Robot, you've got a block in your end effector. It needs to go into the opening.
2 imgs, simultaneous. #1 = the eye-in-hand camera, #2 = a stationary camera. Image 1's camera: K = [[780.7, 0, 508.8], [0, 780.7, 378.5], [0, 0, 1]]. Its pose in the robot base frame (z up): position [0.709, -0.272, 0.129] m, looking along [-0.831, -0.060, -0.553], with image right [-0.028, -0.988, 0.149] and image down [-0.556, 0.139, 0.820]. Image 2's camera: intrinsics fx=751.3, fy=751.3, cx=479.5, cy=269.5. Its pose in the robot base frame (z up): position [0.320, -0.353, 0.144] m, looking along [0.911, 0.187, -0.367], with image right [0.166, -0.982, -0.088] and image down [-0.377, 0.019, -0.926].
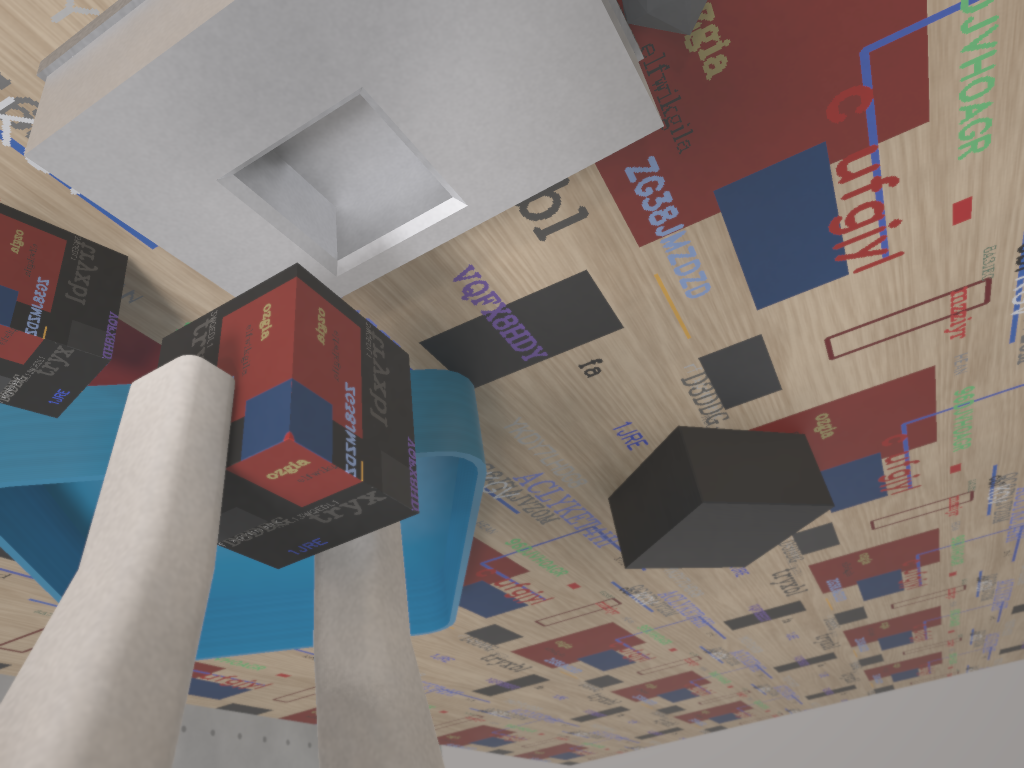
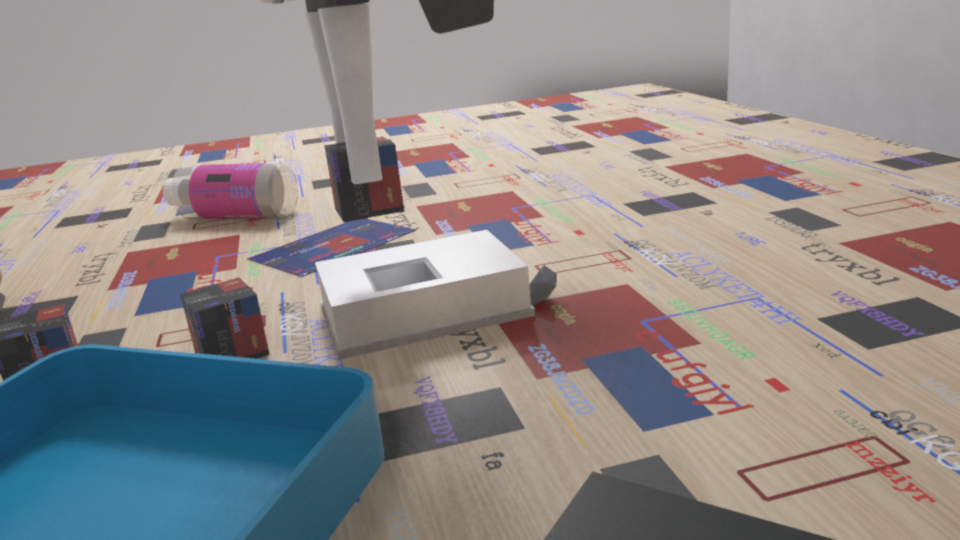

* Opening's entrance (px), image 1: (347, 193)
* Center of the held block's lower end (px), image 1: (291, 346)
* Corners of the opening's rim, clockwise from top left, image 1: (232, 182), (360, 101), (453, 204), (337, 267)
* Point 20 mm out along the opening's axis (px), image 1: (352, 280)
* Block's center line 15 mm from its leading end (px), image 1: (287, 428)
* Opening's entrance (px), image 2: (401, 273)
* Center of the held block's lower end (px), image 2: (369, 210)
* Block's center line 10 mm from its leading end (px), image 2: (365, 187)
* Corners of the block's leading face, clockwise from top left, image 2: (334, 209), (392, 199), (404, 211), (343, 222)
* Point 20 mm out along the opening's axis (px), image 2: (396, 230)
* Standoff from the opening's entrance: 30 mm
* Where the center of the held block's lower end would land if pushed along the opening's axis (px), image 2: (378, 275)
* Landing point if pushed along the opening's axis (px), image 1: (292, 209)

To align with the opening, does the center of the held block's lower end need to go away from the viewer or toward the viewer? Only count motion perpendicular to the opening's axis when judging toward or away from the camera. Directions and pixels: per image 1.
Toward

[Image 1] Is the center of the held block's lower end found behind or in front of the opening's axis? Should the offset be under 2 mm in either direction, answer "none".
Behind

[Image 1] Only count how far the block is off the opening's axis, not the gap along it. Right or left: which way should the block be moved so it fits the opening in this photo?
right

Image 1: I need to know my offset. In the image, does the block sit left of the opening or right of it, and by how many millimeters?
Left of it, 9 mm

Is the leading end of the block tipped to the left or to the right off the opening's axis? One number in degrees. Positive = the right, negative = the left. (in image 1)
+2

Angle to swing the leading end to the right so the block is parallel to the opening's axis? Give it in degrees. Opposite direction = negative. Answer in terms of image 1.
-2

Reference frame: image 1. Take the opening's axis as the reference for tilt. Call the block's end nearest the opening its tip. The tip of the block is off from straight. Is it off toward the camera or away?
away
